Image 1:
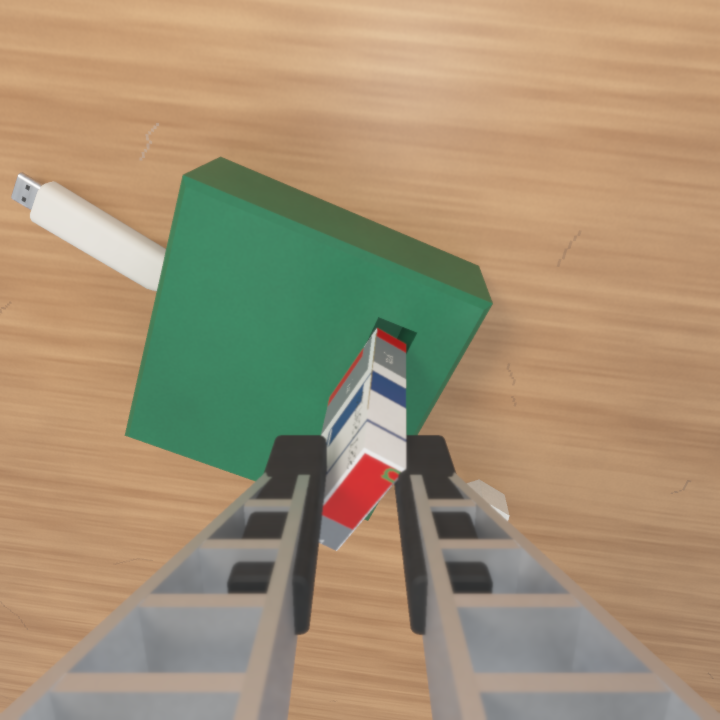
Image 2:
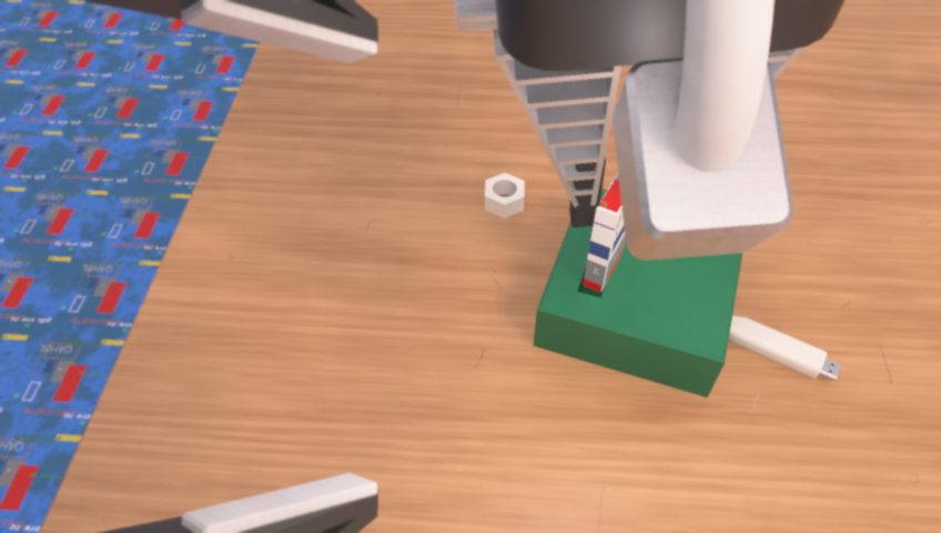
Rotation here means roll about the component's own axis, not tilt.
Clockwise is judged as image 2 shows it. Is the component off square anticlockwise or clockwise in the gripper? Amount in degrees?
31° clockwise

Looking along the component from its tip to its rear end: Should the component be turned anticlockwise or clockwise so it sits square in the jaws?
Clockwise

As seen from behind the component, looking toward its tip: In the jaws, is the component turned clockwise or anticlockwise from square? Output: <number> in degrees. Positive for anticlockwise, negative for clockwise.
-31

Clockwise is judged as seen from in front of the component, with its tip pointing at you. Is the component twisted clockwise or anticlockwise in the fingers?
Anticlockwise
